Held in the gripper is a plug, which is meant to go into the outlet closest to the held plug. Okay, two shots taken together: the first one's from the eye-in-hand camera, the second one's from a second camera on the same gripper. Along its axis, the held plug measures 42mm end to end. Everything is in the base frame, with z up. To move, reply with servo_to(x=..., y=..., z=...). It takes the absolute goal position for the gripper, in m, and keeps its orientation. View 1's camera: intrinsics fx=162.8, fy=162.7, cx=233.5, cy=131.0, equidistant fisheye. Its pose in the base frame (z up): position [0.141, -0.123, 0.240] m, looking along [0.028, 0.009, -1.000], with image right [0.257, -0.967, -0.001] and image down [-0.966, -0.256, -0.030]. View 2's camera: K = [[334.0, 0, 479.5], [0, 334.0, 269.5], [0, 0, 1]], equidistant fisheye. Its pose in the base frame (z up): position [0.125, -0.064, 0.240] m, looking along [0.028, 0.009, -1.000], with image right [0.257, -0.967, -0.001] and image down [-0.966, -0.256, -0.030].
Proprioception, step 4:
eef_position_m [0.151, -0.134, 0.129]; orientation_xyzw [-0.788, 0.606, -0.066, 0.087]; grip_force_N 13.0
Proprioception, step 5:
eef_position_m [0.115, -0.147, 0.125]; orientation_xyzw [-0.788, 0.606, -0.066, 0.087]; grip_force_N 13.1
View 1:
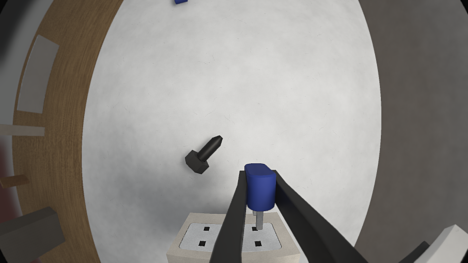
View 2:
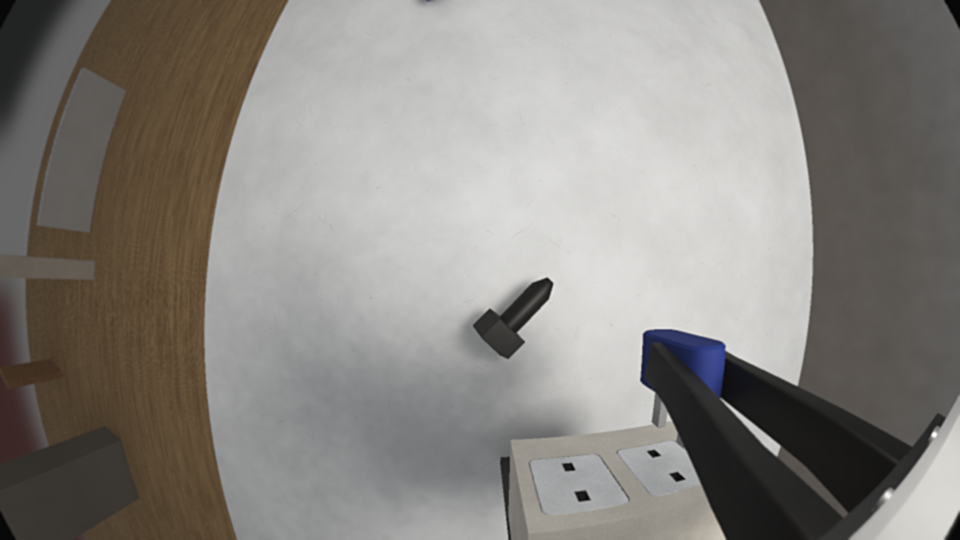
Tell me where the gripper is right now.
[0.115, -0.147, 0.125]
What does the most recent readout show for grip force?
13.1 N
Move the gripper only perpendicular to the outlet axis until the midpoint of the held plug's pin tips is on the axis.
servo_to(x=0.115, y=-0.147, z=0.125)
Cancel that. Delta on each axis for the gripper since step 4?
[-0.036, -0.013, -0.004]
